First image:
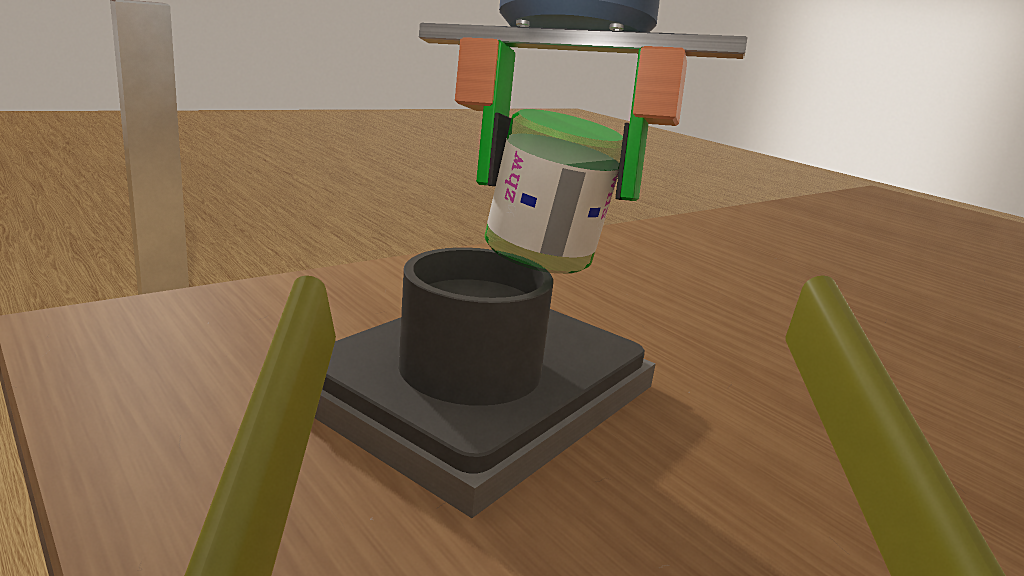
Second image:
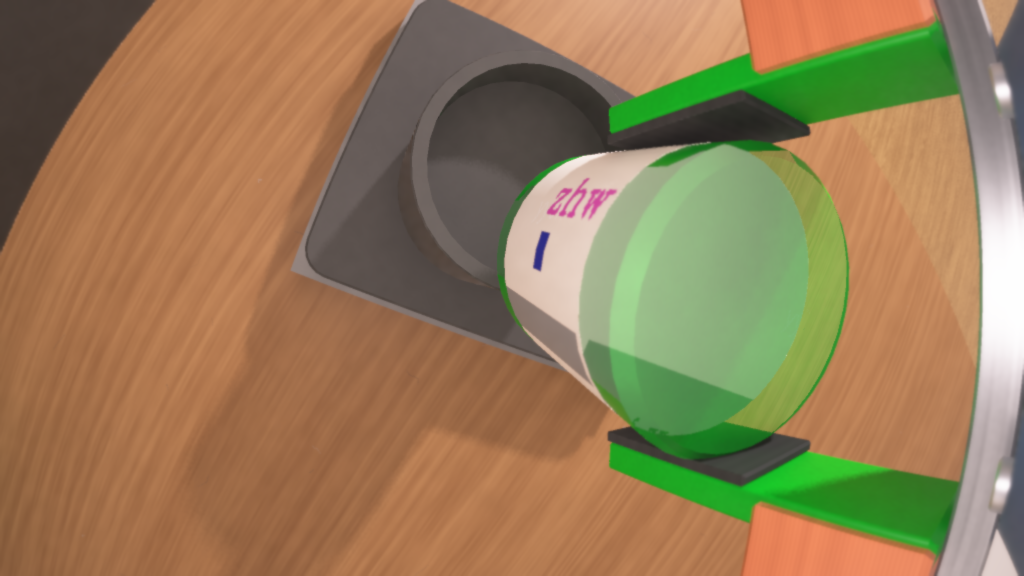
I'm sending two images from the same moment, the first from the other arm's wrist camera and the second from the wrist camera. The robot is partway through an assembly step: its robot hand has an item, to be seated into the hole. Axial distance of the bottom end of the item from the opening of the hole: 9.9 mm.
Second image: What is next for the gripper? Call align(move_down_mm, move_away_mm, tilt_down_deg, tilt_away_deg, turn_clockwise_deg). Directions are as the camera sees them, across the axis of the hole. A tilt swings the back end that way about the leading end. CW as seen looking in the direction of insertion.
align(-22.1, -3.6, -7, 2, 0)
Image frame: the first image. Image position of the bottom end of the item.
(537, 251)
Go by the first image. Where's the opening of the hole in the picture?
(479, 271)
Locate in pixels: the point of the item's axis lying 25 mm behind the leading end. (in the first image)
(553, 192)
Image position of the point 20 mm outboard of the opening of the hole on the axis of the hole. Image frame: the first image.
(483, 223)
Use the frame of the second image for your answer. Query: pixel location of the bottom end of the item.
(591, 256)
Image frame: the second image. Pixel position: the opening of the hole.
(539, 167)
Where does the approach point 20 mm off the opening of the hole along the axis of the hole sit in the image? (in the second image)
(574, 151)
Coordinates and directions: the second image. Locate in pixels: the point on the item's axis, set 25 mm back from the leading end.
(654, 276)
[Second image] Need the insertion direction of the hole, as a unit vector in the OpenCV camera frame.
[-0.29, -0.06, 0.95]
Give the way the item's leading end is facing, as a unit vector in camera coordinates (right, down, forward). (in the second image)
[-0.29, -0.19, 0.94]
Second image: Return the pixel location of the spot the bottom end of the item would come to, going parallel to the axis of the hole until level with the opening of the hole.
(573, 256)
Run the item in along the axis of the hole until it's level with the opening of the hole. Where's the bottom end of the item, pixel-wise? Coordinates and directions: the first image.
(534, 275)
